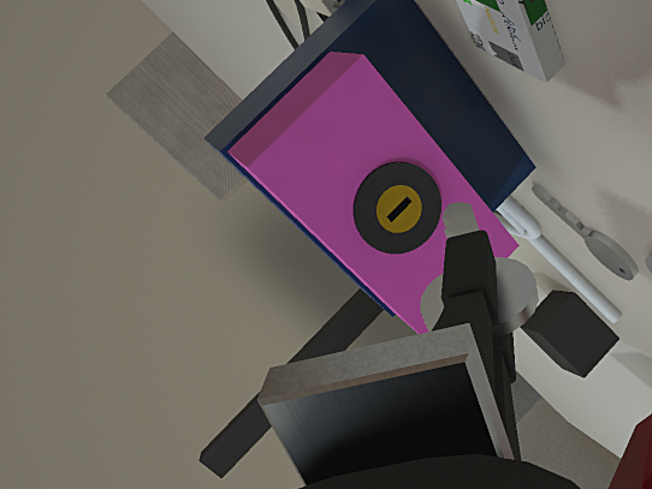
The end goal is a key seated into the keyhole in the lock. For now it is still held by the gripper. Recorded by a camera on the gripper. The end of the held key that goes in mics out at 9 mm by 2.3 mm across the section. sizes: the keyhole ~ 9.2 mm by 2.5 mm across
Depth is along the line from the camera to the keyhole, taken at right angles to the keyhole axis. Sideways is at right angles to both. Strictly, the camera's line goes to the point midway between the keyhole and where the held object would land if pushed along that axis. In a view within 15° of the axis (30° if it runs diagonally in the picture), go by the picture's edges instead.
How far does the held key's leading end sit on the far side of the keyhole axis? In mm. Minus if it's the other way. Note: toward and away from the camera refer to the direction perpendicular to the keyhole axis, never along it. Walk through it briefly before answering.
Tip at (453, 207), keyhole at (399, 209)
Gap along the axis ≈ 36.5 mm
Pushed straight in, it lands at (401, 183)
Its miss has a component of 9.2 px towards the camera
Scale that way ≈ 3.0 px/mm
Offset = 9.2 / 3.0 = 3.1 mm
So: -3.1
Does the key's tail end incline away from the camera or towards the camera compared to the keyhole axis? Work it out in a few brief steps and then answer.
Tip at (453, 207)
10 mm back along its center line: (459, 225)
If it were straight, that would be at (471, 214)
The difference has a component of 4.6 px towards the camera
At about 3.44 px/mm, that's 4.6 / 3.44 = 1.3 mm
Its tail end leans asin(1.3 / 10) = 7° that way, so its tip points away from the camera
So: Towards
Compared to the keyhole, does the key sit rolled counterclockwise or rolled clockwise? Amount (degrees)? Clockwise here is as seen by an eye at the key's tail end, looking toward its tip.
Clockwise, 21°
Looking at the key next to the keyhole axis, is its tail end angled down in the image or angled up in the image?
Down
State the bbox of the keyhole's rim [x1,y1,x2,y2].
[386, 195, 412, 222]
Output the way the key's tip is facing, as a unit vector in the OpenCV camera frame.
[-0.16, -0.57, 0.81]
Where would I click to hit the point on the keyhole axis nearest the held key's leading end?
(450, 236)
